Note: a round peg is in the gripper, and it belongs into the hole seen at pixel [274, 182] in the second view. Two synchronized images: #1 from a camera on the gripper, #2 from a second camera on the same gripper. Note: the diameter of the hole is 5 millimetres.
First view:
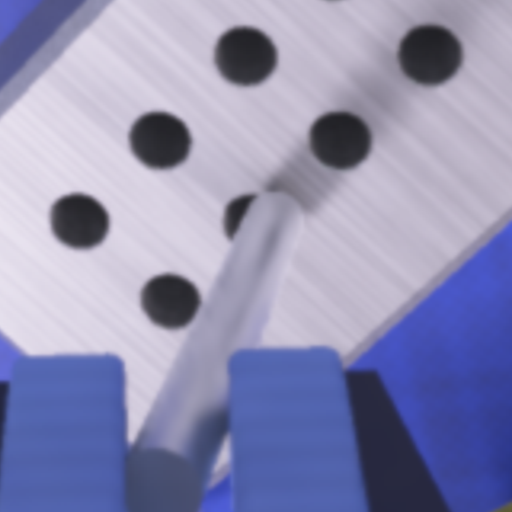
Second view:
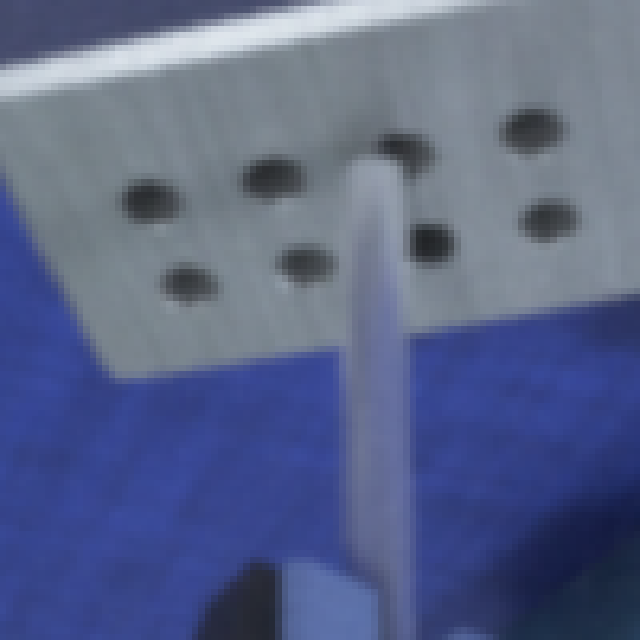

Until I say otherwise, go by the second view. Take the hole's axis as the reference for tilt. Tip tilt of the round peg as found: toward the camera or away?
As found, the tip is tilted 9° toward the camera.

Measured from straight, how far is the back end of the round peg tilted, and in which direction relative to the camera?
9°, away from the camera

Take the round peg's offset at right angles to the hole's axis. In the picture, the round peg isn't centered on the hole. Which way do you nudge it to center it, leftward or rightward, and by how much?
Leftward, 7.6 mm

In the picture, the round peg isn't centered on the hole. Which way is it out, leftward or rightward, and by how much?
Rightward, 7.6 mm

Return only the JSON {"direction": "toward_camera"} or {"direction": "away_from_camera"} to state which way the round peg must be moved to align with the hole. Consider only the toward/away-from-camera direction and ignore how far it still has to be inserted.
{"direction": "away_from_camera"}

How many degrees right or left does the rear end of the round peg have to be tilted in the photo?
2° right.

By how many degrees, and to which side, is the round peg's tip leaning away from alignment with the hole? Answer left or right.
2 degrees, right

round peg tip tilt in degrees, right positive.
2
